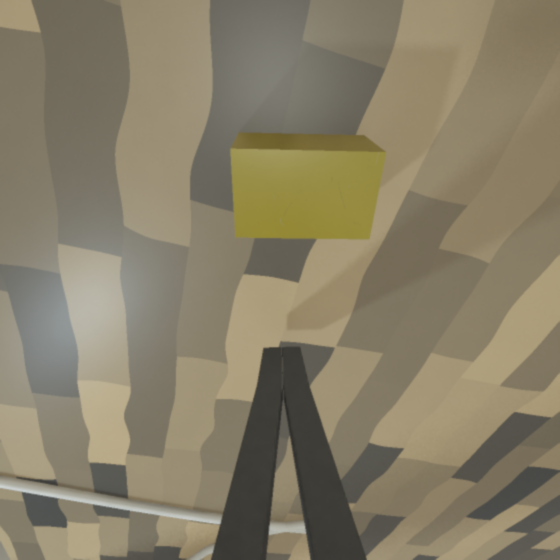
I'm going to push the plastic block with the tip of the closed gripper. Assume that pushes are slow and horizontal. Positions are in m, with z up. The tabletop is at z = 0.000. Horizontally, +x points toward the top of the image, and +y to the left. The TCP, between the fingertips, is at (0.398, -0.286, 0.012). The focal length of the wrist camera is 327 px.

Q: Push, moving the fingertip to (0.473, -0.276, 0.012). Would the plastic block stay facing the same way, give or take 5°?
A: No.

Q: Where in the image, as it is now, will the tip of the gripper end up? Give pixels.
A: (253, 189)

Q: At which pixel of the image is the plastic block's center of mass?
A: (302, 184)

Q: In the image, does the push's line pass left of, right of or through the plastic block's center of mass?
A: Left of it
